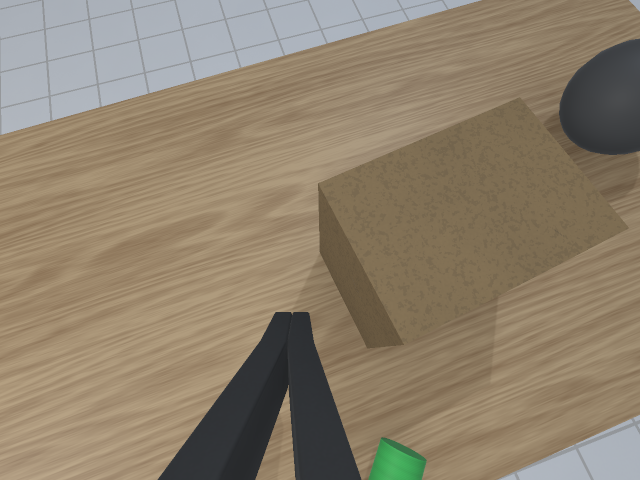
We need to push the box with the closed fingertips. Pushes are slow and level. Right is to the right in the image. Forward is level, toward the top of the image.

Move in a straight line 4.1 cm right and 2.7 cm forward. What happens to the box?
It slides along with almost no turn.

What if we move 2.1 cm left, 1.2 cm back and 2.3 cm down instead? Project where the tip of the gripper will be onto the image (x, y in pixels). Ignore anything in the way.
(243, 368)

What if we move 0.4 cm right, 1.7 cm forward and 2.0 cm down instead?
(308, 293)

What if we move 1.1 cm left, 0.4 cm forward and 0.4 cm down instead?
(261, 324)
